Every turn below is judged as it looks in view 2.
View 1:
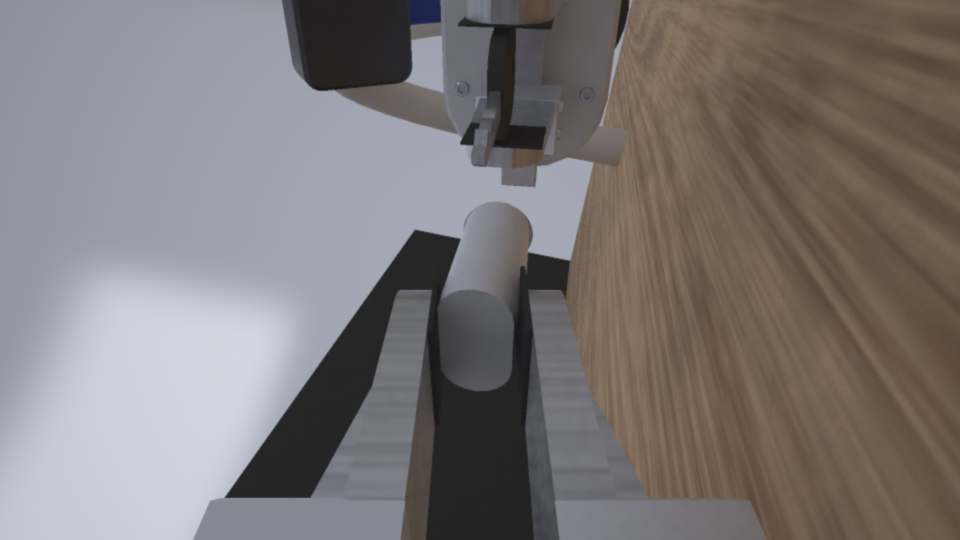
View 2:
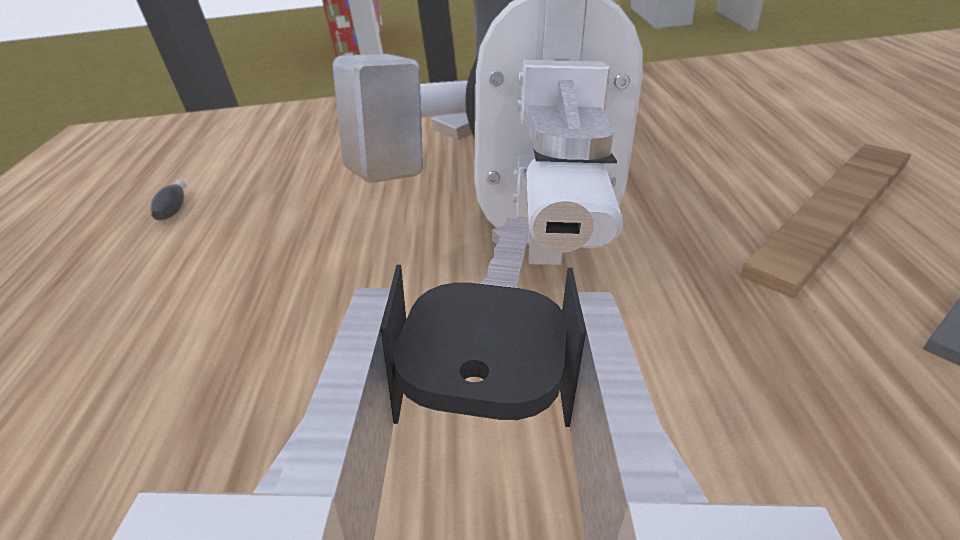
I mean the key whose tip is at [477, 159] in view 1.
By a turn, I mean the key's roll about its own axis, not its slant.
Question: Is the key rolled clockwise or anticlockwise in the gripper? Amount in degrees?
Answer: 0°

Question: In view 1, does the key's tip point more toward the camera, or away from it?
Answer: toward
